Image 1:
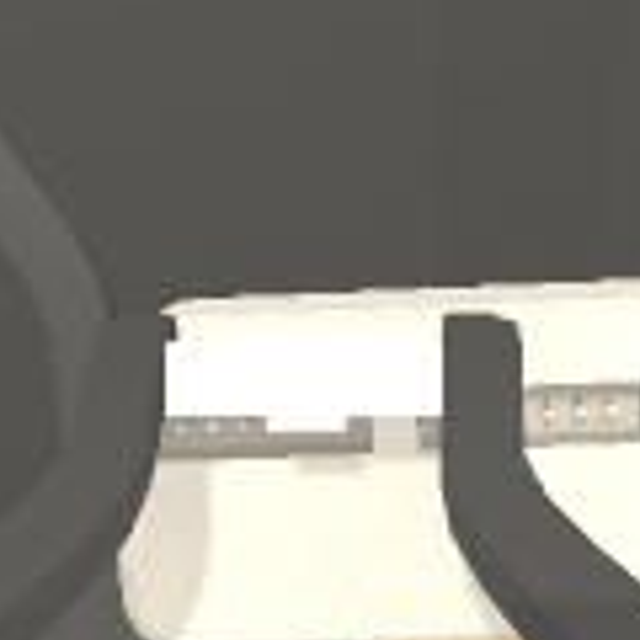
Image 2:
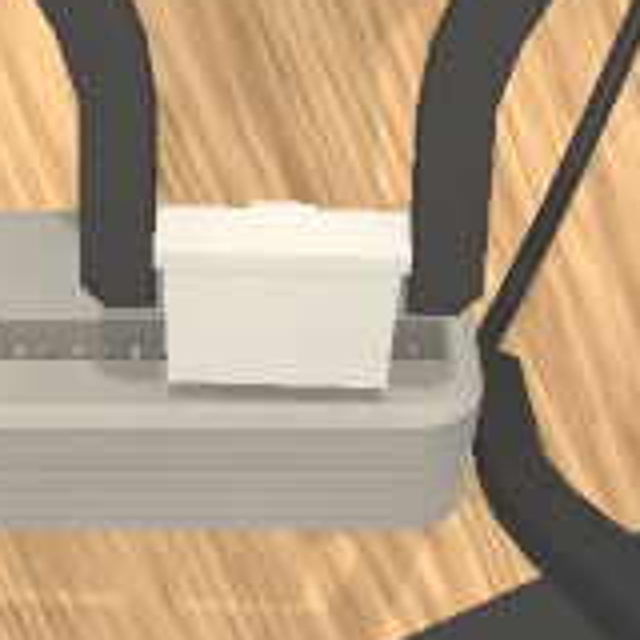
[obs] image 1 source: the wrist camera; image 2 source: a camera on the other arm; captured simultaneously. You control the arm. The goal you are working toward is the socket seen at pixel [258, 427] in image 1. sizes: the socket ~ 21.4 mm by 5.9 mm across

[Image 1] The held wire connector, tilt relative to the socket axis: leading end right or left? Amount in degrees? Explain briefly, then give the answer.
Leading end at [322, 358]
10 mm back along its center line: [312, 370]
If it were straight, that would be at [313, 374]
The difference has a component of 0.4 px left
At about 11.58 px/mm, that's 0.4 / 11.58 = 0.0 mm
Its rear end leans asin(0.0 / 10) = 0° that way
So: 0 degrees
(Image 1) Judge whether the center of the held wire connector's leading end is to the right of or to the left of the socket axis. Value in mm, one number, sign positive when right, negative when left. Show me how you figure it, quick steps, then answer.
Leading end at [322, 358], socket at [258, 427]
Gap along the axis ≈ 3.0 mm
Pushed straight in, it lands at [325, 354]
Its miss has a component of 68.0 px right
Scale that way ≈ 10.69 px/mm
Offset = 68.0 / 10.69 = 6.4 mm
So: 6.4
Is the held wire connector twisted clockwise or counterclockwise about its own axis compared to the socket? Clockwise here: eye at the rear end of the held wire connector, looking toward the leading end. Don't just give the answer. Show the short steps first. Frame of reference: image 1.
Across its leading end, its midline runs from [208, 359] to [437, 358]
Matched to the socket, that would run from [208, 363] to [437, 353]
So it's rolled about 2° clockwise
So: Clockwise
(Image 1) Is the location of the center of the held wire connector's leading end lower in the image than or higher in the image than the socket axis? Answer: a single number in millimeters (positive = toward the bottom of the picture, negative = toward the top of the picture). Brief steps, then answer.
Leading end at [322, 358], socket at [258, 427]
Gap along the axis ≈ 3.0 mm
Pushed straight in, it lands at [325, 354]
Its miss has a component of 73.8 px toward the top of the picture
Scale that way ≈ 10.6 px/mm
Offset = 73.8 / 10.6 = 7.0 mm
So: -7.0
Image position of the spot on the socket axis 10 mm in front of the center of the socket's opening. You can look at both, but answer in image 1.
[244, 446]
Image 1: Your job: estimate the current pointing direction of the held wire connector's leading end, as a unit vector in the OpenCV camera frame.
[0.04, -0.11, 0.99]
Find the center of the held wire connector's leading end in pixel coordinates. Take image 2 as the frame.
[277, 365]
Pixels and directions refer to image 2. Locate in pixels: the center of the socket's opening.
[340, 339]
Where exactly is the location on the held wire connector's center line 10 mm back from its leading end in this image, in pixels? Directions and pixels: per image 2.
[280, 293]
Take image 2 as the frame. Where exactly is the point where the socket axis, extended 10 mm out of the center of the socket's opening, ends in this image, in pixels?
[346, 266]
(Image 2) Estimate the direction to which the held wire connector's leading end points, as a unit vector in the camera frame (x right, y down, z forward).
[0.00, 0.65, 0.76]
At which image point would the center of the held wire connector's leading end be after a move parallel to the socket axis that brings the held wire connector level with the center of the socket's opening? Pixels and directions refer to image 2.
[276, 387]
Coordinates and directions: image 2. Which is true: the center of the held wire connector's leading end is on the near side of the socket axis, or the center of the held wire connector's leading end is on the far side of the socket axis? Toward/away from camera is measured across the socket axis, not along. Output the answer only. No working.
Near side
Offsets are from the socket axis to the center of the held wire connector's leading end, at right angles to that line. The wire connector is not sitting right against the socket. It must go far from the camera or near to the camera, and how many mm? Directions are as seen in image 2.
Far from the camera, by 7.2 mm.
